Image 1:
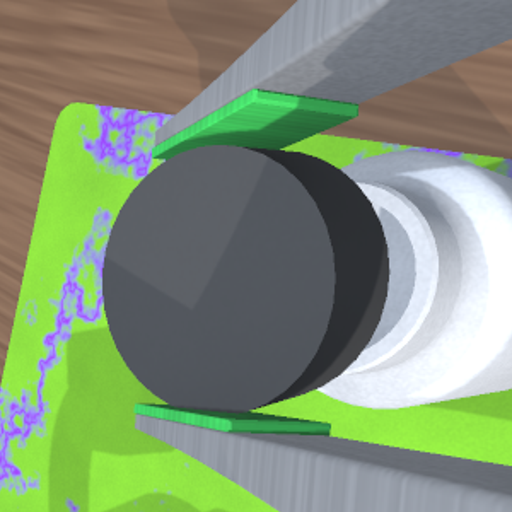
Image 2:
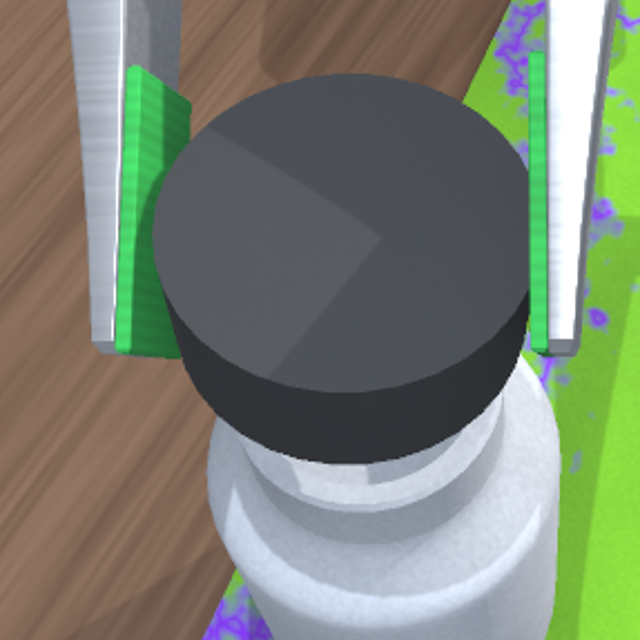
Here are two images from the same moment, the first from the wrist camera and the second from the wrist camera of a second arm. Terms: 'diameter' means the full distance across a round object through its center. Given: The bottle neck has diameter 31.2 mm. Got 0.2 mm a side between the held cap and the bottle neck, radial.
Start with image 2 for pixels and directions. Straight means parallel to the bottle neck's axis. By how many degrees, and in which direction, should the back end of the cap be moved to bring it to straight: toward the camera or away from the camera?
2°, away from the camera

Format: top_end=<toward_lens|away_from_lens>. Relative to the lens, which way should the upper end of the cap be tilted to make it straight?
top_end=away_from_lens

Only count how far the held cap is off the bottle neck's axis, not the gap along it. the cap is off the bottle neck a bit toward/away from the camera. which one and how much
toward, 1.2 mm

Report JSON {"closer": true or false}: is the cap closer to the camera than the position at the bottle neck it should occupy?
{"closer": true}

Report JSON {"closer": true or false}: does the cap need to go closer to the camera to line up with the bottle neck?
{"closer": false}

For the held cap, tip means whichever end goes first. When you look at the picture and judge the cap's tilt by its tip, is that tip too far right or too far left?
The tip is too far left.

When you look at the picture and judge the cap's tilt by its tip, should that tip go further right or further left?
The tip should go further right.

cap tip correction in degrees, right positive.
5
